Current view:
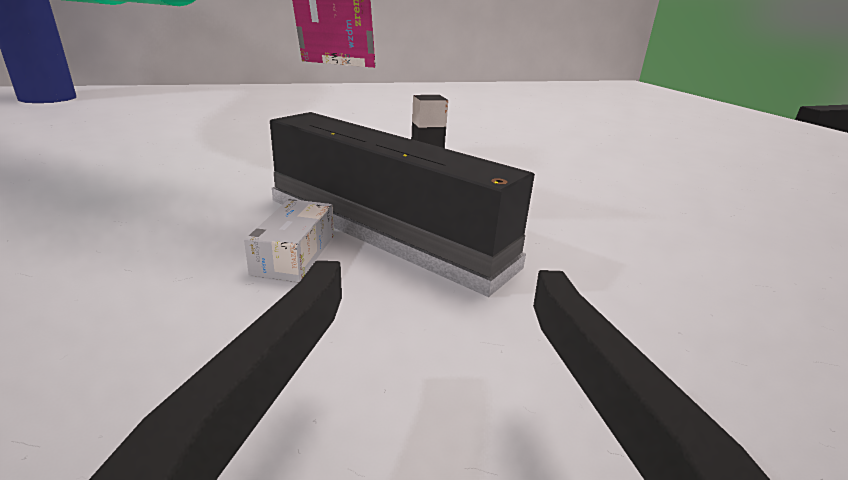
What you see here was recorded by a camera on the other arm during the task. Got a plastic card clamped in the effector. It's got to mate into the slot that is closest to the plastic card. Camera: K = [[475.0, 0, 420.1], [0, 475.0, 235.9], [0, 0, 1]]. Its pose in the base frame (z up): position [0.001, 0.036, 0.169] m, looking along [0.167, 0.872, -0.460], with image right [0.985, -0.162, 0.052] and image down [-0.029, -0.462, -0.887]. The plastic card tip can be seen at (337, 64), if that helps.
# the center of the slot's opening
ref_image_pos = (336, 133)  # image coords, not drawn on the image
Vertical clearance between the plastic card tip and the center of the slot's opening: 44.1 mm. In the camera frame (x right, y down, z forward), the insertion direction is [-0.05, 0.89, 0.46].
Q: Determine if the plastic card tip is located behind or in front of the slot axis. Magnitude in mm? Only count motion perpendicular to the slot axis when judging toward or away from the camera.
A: Can't tell exactly from this view: probably between 8.0 mm in front and 3.0 mm behind. I'd look again from closer, or from another side.
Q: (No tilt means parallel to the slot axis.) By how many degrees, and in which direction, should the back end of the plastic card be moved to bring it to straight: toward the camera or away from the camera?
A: 6°, away from the camera
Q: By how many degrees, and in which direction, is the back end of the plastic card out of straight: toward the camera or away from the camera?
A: 6°, toward the camera
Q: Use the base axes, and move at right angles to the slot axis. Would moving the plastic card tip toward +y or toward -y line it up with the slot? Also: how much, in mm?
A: Hard to tell from this view: probably between 6.0 mm -y and 5.0 mm +y. A closer look or another angle would help.
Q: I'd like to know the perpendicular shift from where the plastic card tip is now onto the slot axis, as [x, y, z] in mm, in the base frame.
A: [-1.9, -1.0, 0.0]
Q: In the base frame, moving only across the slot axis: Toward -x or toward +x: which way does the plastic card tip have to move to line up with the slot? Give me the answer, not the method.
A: -x
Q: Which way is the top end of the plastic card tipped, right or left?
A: It's tipped left.
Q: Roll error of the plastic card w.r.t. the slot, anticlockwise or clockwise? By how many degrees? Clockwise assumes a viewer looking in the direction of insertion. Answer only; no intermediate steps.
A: Anticlockwise, 15°
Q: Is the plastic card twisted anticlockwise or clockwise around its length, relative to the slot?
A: Anticlockwise
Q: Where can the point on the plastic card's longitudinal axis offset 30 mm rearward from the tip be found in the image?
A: (331, 12)
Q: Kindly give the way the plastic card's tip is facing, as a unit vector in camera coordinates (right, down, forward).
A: [0.03, 0.83, 0.56]
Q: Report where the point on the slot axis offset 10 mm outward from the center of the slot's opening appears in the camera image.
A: (336, 118)
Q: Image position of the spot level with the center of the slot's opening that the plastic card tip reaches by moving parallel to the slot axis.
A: (339, 132)
